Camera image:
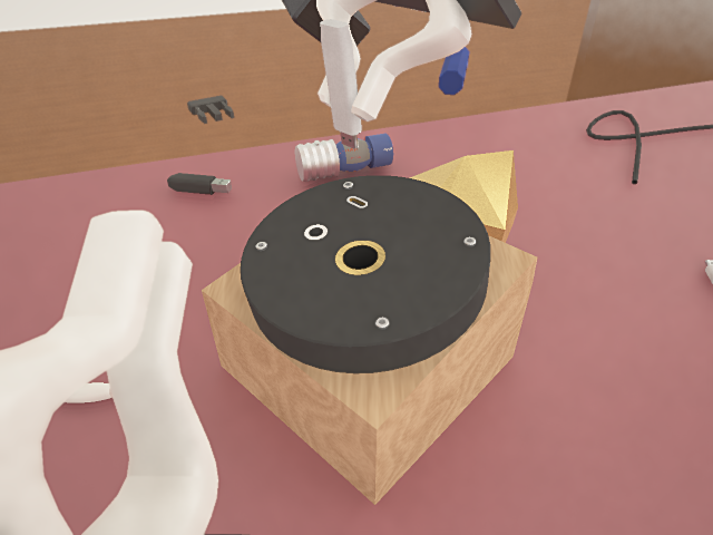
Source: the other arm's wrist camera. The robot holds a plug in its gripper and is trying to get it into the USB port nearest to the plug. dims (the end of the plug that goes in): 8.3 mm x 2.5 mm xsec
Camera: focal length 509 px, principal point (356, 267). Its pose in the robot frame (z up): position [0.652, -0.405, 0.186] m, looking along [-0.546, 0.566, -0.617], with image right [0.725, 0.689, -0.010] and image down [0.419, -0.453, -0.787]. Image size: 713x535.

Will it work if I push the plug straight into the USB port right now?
Yes. It's lined up and straight, so push it straight in.
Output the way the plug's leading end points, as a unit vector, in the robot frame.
[0.00, 0.14, -0.99]
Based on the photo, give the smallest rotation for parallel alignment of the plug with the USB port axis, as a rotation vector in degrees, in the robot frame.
[0, 0, 0]
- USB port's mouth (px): (357, 202)
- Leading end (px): (350, 145)
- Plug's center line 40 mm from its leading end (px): (336, 41)
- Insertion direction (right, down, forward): [0.11, 0.72, 0.69]
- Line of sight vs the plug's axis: 59.8°
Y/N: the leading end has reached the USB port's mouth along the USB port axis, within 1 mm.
No
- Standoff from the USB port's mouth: 27.7 mm
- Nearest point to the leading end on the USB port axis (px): (349, 145)
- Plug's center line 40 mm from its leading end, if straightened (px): (336, 41)
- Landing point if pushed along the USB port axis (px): (357, 201)
